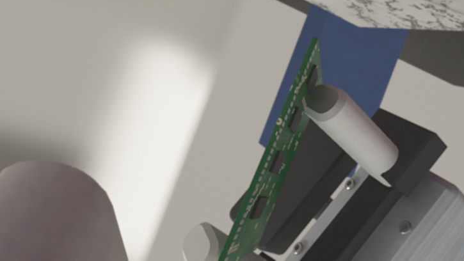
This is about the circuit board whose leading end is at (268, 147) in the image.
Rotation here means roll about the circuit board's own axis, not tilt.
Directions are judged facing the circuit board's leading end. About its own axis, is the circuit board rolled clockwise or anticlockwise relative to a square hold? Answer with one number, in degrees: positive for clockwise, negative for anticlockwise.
-18

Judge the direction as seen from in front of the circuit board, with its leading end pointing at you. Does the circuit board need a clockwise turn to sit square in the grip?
Yes

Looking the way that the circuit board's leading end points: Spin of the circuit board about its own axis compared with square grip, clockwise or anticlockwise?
Clockwise

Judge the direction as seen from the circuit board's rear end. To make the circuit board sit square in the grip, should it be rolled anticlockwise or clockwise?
Anticlockwise
